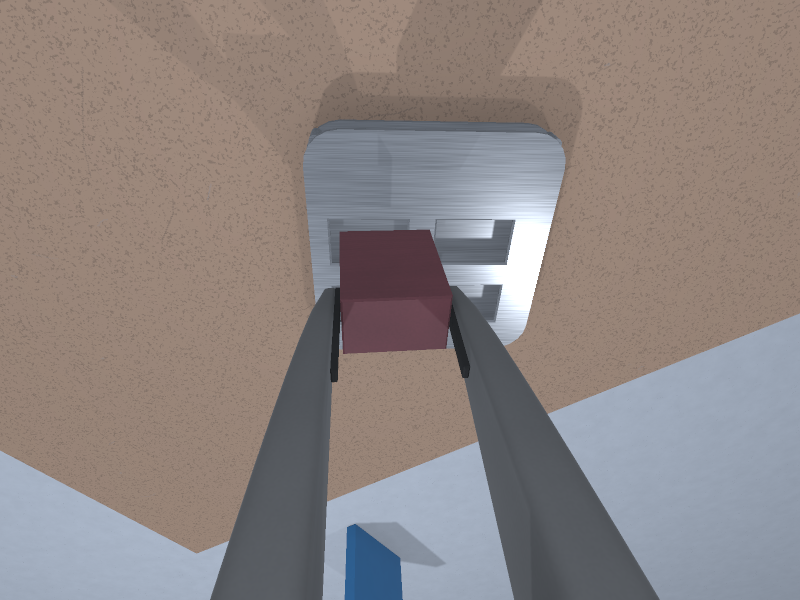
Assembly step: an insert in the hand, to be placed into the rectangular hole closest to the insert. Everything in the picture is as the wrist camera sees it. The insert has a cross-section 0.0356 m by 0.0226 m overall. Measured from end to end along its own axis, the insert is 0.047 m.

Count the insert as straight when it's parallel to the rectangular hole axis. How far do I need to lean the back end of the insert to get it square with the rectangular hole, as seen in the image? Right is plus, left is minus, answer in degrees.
-3°
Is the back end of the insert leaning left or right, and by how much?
Right, 3°
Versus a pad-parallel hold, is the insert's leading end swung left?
Yes
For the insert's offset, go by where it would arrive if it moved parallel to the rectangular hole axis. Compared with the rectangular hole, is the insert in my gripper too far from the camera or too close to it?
It's too close to the camera.
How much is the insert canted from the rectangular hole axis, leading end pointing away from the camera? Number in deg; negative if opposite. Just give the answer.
0
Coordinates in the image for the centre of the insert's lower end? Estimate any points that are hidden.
x=384, y=254
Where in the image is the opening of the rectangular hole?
x=368, y=242
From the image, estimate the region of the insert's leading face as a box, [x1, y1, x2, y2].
[341, 230, 427, 277]
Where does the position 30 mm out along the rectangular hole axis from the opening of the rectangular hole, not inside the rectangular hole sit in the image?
x=369, y=277
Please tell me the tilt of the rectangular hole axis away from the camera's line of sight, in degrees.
29
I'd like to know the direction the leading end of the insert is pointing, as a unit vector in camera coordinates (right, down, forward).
[-0.11, -0.59, 0.80]
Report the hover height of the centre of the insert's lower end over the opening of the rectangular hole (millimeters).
29.7
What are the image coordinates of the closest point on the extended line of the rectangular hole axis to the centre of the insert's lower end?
x=369, y=277
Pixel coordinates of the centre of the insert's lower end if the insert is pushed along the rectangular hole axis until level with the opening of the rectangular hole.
x=382, y=222
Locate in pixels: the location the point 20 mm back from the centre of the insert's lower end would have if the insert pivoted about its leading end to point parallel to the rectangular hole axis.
x=386, y=281
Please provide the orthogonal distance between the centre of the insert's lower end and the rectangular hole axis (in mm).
12.5
